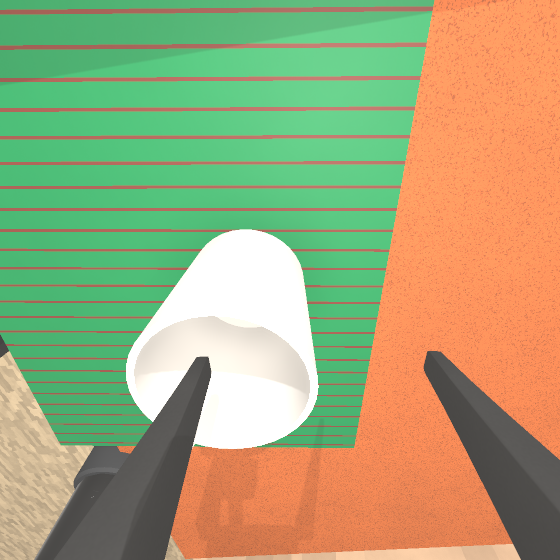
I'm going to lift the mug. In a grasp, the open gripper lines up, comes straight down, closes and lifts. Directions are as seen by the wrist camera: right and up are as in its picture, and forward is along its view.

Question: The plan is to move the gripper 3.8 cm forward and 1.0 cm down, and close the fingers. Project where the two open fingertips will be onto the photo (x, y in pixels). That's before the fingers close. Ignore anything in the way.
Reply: (228, 362) and (388, 358)

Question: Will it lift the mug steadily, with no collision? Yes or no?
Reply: Yes

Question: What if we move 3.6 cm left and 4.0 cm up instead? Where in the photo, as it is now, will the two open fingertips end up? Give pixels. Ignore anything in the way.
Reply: (116, 262) and (330, 255)

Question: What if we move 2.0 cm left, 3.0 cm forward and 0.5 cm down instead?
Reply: (184, 356) and (353, 353)

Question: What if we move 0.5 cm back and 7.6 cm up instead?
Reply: (206, 164) and (431, 154)

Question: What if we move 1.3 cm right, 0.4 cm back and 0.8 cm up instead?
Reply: (241, 346) and (465, 341)

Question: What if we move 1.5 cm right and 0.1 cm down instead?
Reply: (247, 367) and (463, 362)

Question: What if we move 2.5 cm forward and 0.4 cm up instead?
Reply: (222, 340) and (398, 335)

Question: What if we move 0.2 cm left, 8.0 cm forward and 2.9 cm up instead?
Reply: (236, 286) and (360, 282)

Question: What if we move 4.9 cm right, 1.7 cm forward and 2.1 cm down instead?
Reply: (328, 399) and (516, 395)
